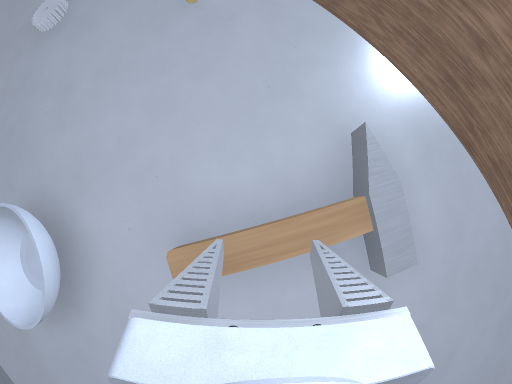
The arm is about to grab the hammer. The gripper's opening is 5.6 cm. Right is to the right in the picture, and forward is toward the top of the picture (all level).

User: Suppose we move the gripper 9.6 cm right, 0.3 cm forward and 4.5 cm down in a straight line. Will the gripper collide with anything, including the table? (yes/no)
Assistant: yes
